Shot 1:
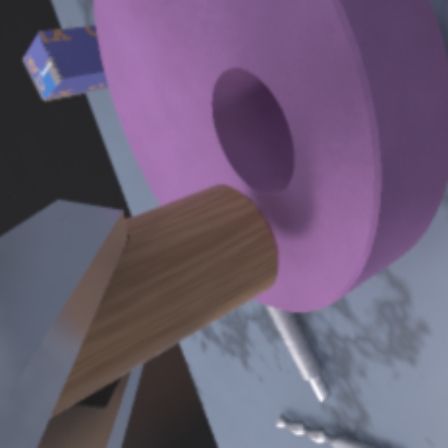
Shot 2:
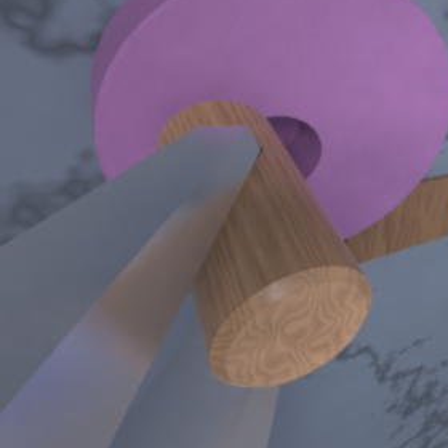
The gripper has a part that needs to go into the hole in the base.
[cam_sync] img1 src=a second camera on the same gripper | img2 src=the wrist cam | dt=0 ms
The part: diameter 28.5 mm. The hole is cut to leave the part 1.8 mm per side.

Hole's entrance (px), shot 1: (251, 134)
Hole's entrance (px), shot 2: (274, 157)
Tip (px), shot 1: (246, 235)
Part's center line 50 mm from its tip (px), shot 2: (265, 248)
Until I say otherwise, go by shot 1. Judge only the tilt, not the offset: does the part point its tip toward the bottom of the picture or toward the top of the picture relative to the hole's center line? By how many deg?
0°
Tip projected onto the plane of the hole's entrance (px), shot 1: (278, 220)
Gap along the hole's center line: 10.1 mm
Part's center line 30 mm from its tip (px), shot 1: (127, 293)
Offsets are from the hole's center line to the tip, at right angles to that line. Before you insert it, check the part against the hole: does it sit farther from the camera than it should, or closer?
Farther
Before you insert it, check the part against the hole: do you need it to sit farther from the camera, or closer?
Closer
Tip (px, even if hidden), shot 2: (218, 141)
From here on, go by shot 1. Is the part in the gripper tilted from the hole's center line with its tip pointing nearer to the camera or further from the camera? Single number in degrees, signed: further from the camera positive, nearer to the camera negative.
0
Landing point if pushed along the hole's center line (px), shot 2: (210, 125)
